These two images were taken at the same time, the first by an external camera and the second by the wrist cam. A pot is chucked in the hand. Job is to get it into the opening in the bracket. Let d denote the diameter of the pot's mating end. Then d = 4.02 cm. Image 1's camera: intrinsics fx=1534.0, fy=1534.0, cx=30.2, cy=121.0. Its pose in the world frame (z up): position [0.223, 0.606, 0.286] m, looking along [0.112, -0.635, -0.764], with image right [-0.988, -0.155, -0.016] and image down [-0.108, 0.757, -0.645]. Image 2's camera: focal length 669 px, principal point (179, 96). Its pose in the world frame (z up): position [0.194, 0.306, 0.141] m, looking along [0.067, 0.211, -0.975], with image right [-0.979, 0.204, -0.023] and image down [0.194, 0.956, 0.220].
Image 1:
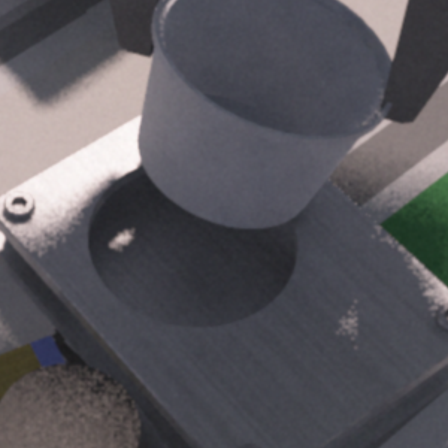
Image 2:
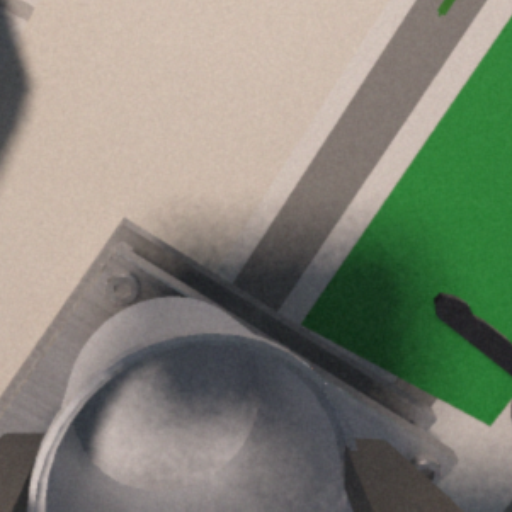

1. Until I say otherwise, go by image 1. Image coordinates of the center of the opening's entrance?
(192, 238)
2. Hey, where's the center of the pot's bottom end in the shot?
(225, 159)
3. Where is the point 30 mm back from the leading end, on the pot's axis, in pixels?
(270, 60)
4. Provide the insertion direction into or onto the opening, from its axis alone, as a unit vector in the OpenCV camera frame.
[0.02, 0.64, 0.76]
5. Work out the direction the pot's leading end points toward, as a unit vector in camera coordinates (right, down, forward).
[-0.23, 0.70, 0.68]
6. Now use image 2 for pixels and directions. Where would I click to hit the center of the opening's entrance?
(162, 456)
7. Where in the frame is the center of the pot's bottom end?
(167, 395)
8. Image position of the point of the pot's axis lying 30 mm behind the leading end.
(196, 486)
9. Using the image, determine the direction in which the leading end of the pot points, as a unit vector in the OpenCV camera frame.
[-0.17, -0.04, 0.98]
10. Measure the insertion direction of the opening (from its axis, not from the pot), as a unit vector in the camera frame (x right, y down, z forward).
[0.02, -0.22, 0.98]
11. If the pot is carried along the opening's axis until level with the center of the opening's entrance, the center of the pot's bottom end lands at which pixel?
(168, 378)
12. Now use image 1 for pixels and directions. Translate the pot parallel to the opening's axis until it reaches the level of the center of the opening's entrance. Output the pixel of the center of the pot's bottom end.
(223, 174)
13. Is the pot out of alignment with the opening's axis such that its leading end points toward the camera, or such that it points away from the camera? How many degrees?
toward, 8°
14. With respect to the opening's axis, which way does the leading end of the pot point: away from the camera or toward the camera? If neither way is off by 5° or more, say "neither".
toward
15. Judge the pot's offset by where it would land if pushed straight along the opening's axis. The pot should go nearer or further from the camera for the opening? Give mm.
Nearer, 18.5 mm.
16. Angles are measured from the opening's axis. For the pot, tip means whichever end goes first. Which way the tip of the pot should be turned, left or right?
It should be turned to the right.
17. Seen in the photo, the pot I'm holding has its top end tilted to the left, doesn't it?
No
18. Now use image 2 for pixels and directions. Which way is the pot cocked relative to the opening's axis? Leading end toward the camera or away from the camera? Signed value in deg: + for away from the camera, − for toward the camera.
11
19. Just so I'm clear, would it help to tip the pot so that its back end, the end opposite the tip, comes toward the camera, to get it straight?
No
